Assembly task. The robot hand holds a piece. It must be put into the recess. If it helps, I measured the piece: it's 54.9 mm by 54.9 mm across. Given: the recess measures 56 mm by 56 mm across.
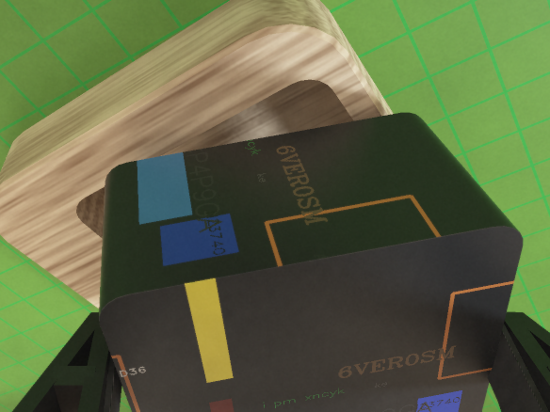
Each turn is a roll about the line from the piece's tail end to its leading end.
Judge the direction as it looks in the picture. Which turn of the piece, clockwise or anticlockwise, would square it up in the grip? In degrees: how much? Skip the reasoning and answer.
Clockwise, 8 deg

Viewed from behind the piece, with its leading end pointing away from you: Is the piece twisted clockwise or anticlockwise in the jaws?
Anticlockwise
